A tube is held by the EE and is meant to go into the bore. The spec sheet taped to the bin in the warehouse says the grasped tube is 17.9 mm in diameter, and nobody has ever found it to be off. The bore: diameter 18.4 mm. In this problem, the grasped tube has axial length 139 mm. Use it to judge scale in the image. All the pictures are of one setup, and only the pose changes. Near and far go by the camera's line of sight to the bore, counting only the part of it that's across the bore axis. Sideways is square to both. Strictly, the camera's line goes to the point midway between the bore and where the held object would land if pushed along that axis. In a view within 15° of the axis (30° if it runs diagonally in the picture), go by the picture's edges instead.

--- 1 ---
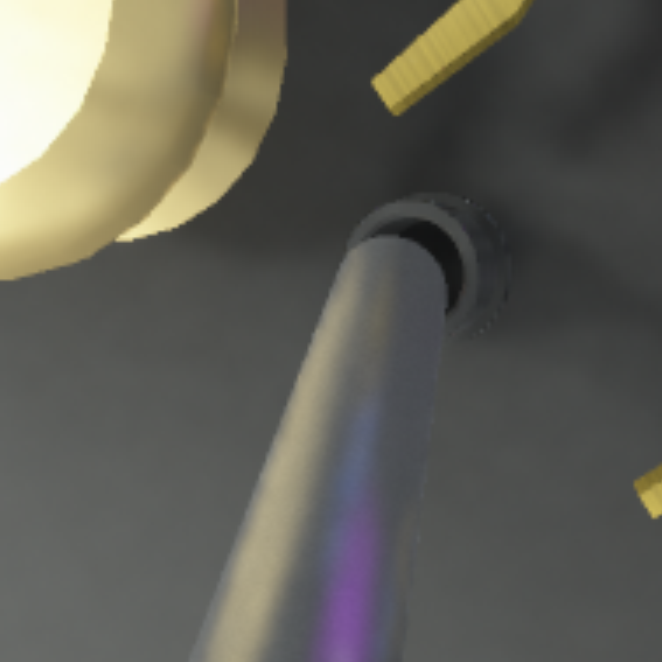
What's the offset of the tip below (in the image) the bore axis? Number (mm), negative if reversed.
2.7
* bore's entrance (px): (410, 273)
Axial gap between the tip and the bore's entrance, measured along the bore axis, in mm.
Can't tell exactly when looking along the axis: probably 1 to 24 mm. A side view would help.

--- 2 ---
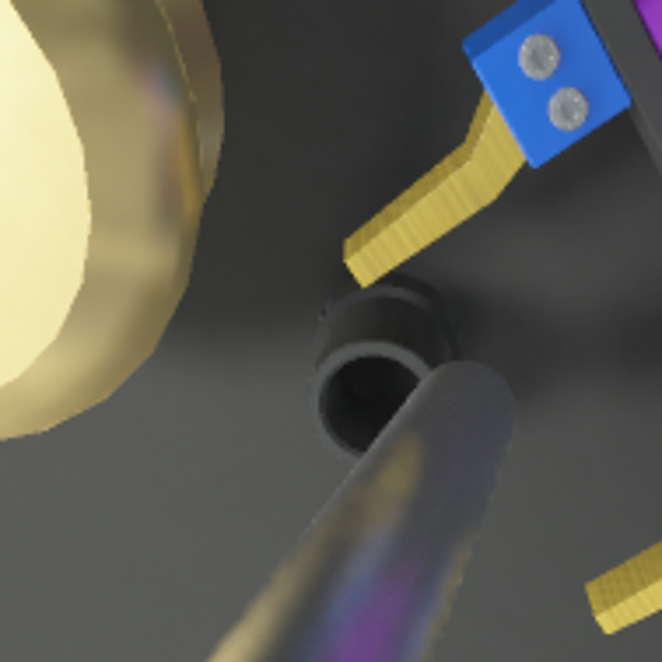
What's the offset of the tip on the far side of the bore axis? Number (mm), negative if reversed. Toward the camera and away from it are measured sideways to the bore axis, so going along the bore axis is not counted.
-5.1
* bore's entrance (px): (376, 408)
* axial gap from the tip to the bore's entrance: 8.5 mm

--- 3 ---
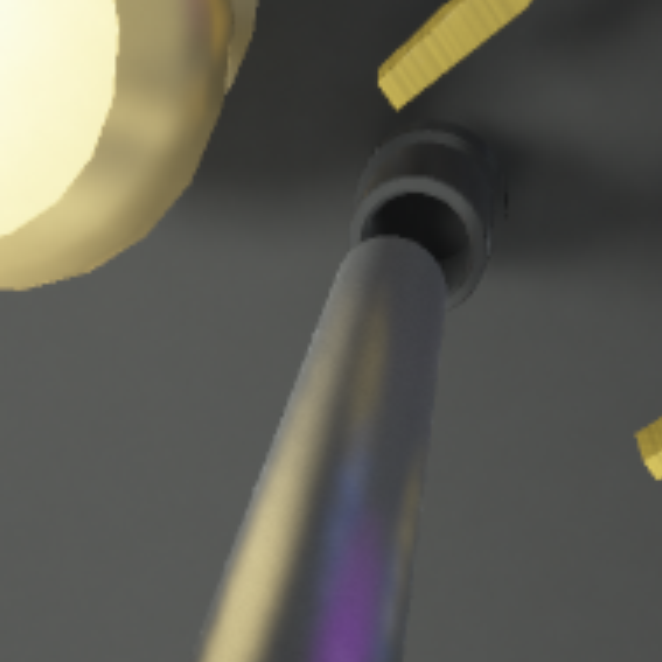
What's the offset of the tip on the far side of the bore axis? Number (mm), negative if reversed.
1.6
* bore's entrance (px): (417, 248)
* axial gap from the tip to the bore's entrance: 20.8 mm

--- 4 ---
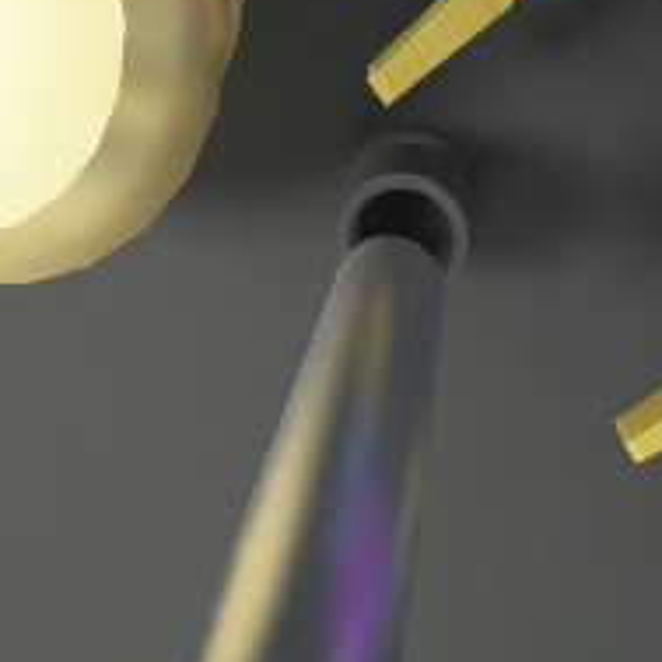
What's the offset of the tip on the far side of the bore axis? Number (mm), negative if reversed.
0.0
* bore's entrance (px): (403, 242)
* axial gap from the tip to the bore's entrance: 29.8 mm

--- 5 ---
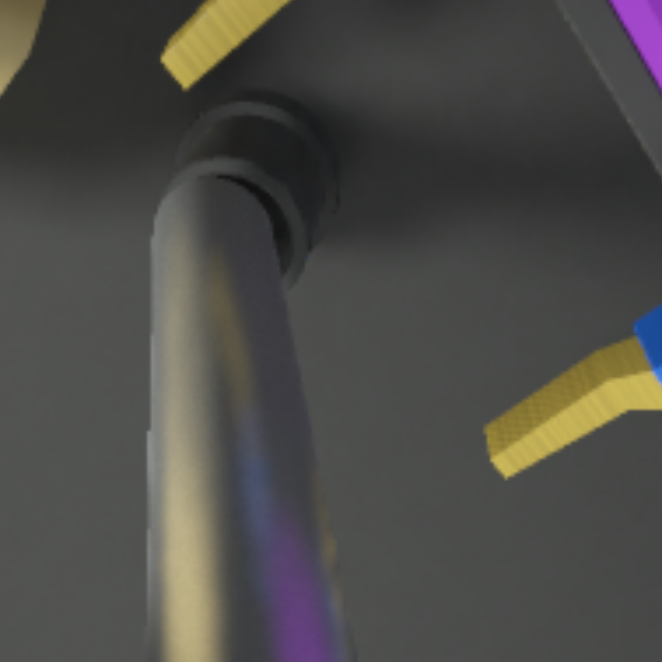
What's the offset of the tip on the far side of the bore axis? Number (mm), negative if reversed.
-1.5
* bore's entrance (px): (231, 236)
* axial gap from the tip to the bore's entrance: 7.7 mm

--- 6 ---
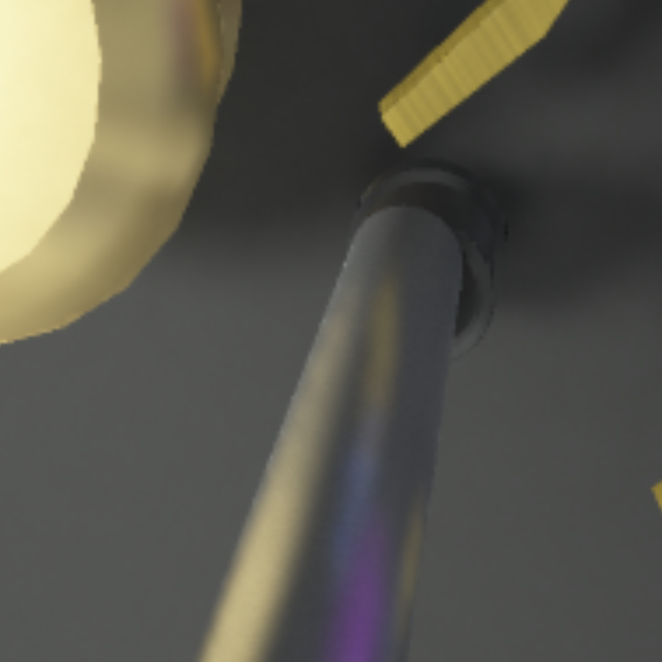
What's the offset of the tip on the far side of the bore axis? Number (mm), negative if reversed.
-4.6
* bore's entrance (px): (420, 295)
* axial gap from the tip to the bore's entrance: 0.6 mm

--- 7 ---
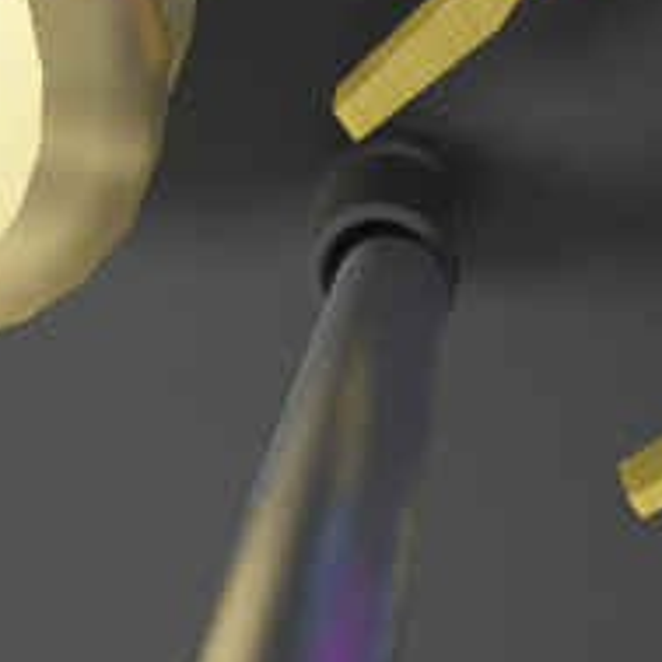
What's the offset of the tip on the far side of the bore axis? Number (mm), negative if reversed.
1.4
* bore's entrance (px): (381, 279)
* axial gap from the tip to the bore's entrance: 1.0 mm
